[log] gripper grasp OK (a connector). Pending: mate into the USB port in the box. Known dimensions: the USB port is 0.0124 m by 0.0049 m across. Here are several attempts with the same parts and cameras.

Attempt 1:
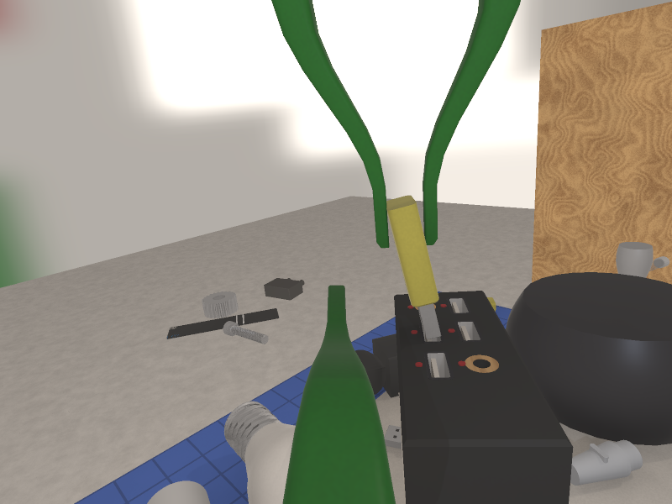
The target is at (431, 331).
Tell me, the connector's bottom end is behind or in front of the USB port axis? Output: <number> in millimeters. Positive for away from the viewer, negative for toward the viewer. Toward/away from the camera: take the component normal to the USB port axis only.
-0.2

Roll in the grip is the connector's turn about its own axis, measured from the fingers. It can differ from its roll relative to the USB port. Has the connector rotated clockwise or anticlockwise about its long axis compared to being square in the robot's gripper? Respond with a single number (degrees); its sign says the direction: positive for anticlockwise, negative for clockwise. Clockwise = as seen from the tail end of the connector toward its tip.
4

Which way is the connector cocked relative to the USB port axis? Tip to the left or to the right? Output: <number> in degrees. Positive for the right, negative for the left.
10

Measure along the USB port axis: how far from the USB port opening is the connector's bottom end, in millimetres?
1.0 mm

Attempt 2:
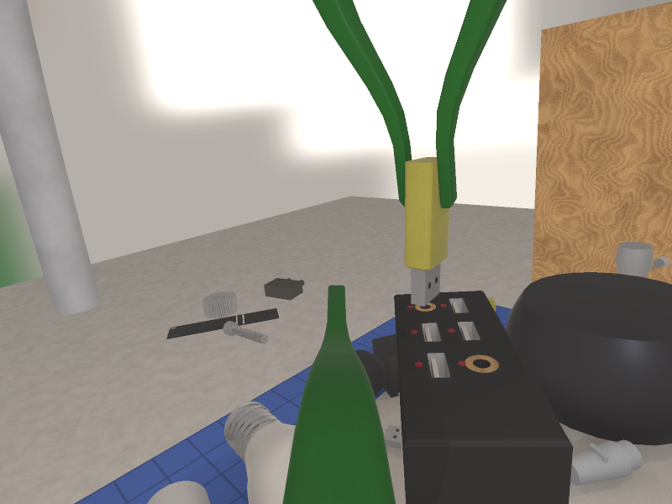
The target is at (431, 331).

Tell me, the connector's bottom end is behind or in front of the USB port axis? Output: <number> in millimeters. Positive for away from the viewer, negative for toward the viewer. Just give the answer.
-0.8

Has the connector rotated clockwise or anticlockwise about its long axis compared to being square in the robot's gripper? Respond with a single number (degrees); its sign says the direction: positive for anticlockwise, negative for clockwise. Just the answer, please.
0

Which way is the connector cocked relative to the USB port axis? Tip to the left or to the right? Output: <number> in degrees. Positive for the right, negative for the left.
-3

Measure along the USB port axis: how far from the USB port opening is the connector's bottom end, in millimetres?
11.9 mm

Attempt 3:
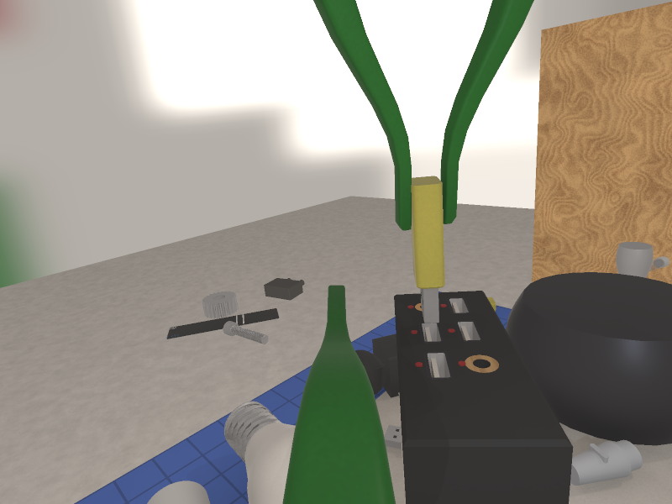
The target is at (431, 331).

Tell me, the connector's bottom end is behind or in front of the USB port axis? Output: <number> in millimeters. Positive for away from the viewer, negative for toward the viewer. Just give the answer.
0.1

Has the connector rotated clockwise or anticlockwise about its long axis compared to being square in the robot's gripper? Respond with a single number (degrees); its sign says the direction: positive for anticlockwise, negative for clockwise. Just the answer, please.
-19

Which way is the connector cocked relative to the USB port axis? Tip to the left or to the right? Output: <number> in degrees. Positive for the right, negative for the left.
0

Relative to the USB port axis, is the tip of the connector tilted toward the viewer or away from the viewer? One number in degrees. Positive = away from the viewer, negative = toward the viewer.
0

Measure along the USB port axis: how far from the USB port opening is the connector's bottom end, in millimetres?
6.0 mm

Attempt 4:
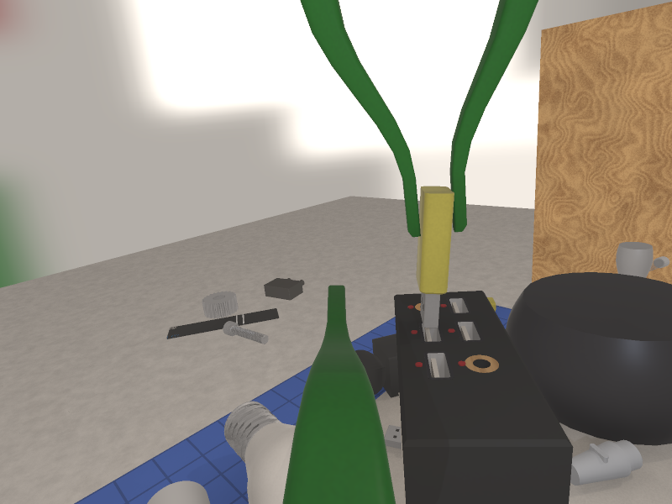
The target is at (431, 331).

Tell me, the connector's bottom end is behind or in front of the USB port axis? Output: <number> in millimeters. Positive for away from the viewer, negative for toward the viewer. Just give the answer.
3.3

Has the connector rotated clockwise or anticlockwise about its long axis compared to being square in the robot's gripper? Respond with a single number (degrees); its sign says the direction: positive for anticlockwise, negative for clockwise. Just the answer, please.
0

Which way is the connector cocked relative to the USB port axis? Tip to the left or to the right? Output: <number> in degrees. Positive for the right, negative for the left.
-5

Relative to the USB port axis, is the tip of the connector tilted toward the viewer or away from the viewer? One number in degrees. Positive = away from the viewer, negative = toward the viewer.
-2

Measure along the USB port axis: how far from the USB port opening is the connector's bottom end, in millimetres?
2.6 mm

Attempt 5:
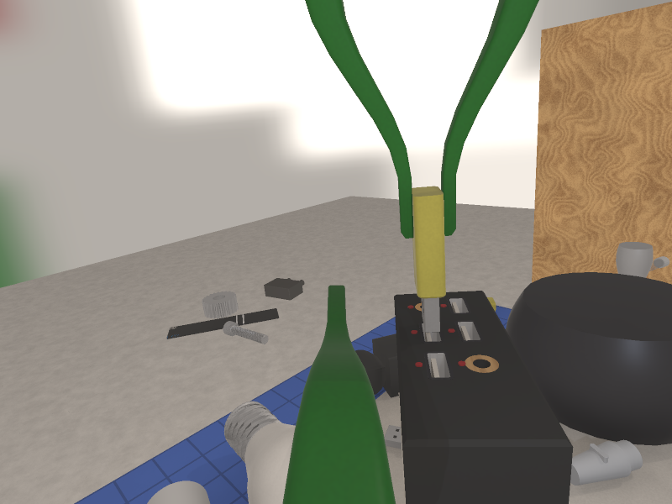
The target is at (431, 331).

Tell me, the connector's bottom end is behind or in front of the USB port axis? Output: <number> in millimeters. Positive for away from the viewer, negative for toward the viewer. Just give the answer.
0.0

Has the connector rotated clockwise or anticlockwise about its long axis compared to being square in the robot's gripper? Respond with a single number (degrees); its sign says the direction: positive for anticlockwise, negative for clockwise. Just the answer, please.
0

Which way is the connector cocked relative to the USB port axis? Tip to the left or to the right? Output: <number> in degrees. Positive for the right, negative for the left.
0

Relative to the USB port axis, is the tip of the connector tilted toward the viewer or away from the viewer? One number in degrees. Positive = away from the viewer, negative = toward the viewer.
0

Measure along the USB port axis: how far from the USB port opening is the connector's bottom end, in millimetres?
2.9 mm

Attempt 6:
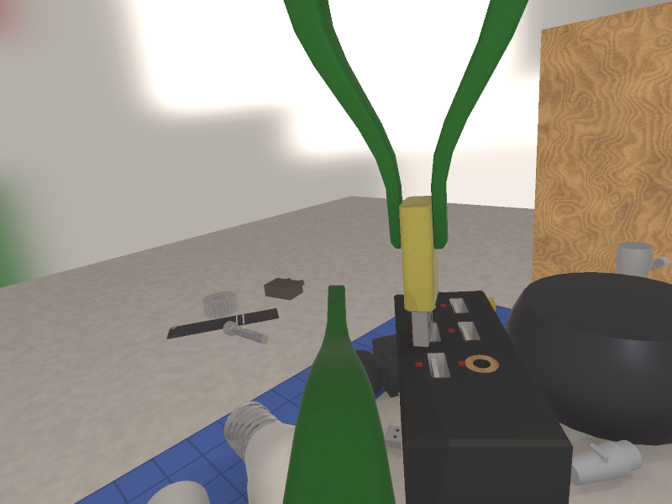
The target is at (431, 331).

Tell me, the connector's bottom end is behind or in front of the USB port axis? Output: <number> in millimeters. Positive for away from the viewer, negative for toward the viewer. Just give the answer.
-5.7

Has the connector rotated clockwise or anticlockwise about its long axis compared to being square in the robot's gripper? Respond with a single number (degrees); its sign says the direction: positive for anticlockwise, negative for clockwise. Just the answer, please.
0

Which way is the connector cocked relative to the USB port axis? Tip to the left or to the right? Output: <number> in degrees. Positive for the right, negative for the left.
0

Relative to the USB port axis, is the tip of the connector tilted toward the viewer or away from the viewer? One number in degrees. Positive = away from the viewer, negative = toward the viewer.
0

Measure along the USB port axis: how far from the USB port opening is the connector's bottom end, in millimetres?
1.2 mm
